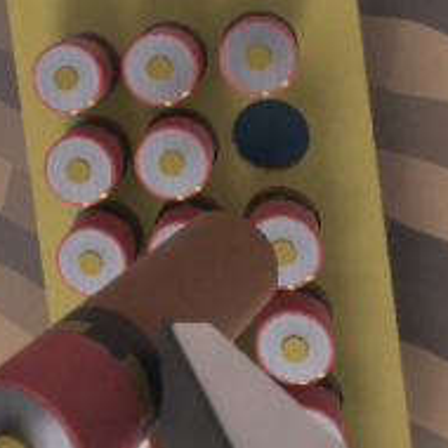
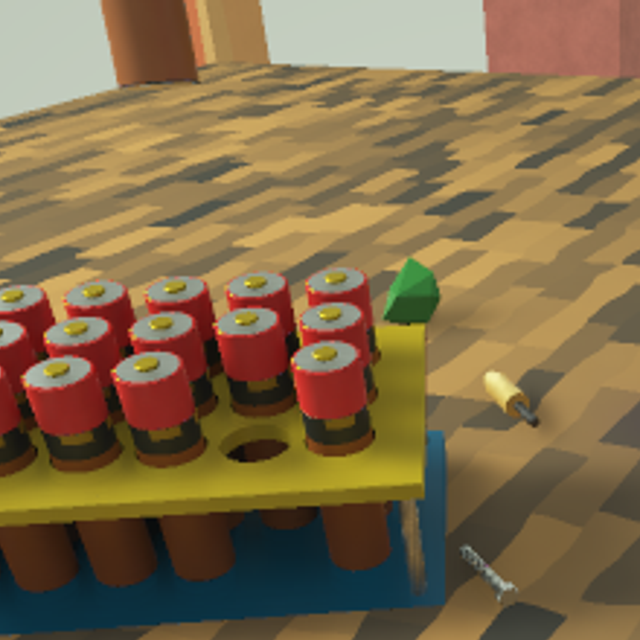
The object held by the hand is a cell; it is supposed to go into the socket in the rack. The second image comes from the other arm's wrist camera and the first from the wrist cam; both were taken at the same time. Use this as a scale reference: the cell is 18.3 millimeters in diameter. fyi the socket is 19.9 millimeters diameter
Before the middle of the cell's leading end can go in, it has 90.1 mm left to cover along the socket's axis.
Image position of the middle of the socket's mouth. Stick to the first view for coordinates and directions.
[270, 136]

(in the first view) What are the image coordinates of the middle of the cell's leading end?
[227, 261]

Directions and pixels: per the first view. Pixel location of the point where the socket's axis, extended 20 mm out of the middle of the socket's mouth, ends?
[270, 151]

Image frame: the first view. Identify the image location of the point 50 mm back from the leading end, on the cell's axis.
[82, 395]

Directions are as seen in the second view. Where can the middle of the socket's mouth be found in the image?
[256, 442]

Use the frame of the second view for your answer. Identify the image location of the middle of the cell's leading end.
[159, 87]

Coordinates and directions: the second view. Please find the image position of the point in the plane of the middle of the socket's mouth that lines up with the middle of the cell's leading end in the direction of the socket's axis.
[242, 429]

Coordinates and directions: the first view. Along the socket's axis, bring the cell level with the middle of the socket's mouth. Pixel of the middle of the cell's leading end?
[242, 155]

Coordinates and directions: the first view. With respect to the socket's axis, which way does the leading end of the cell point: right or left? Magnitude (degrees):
Right, 18.8 degrees

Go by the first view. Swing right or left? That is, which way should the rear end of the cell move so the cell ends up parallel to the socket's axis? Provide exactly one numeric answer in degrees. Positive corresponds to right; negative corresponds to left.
18.8

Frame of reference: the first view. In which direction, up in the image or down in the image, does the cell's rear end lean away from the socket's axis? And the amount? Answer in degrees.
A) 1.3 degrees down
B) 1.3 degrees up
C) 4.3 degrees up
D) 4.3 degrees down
D

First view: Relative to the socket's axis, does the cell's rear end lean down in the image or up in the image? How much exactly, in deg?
Down, 4.3 degrees

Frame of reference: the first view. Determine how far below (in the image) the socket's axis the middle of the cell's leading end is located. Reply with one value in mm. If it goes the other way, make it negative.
6

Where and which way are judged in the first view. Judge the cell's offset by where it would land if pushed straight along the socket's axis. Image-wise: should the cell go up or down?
Up

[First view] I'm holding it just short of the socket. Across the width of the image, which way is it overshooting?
To the left.

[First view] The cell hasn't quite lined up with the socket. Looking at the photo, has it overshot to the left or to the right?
It has overshot to the left.

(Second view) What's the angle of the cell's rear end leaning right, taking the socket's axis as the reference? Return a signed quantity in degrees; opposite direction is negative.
2.6
